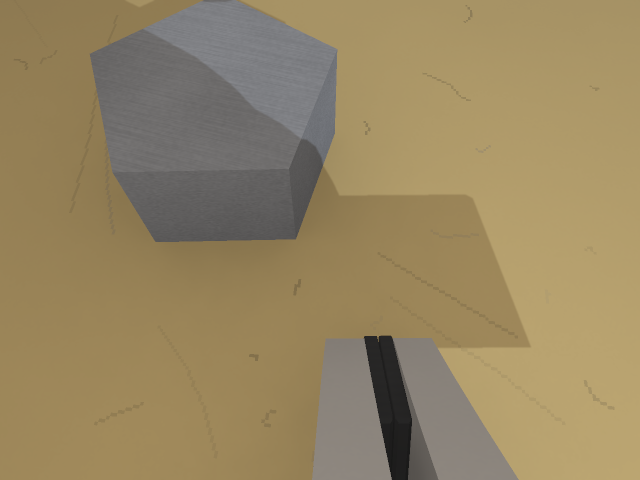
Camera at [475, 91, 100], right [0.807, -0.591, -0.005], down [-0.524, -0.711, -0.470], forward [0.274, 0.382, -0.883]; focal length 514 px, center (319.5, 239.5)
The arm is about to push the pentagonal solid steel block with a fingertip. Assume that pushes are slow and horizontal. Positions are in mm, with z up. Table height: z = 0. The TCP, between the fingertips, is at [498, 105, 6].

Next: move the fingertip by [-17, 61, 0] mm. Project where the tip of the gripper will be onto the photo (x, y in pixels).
[139, 185]

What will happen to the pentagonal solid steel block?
It slides, and turns clockwise by about 25° (seen from above).
